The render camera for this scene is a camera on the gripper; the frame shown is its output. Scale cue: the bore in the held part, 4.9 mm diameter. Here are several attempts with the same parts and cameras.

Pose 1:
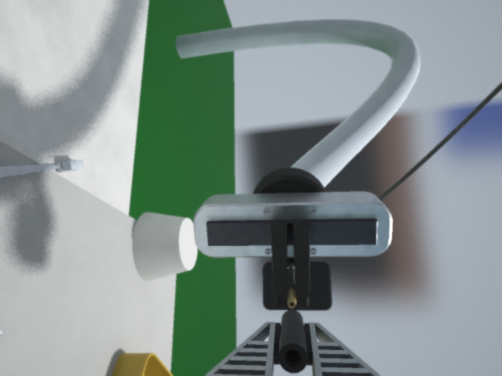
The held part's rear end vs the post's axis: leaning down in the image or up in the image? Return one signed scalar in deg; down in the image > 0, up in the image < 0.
0.0
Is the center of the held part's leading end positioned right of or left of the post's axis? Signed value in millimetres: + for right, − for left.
0.0

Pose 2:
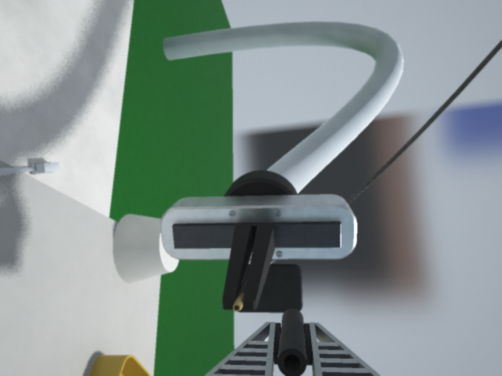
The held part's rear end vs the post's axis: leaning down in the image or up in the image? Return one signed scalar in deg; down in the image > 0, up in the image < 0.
2.8
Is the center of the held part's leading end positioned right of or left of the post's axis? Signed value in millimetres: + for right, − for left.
25.8

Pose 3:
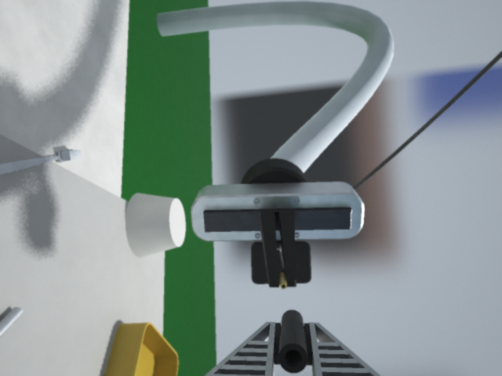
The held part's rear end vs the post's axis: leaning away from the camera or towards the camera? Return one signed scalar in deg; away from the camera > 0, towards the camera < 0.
-5.7
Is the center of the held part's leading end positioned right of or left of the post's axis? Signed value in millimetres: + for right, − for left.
1.2

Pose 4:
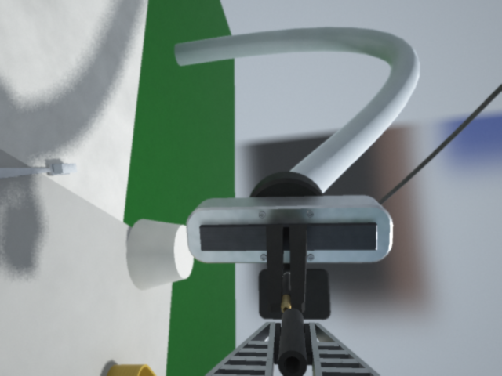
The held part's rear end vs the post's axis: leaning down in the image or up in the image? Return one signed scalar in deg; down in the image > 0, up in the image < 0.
5.5
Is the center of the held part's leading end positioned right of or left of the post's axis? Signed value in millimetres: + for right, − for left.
2.8

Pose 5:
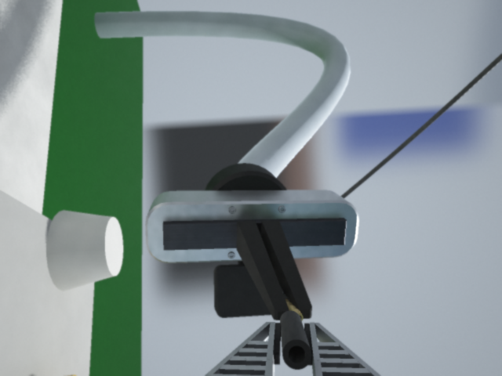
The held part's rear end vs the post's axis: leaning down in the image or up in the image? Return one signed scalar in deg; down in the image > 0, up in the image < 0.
-2.6
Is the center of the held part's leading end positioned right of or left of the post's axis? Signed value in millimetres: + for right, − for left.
-4.3
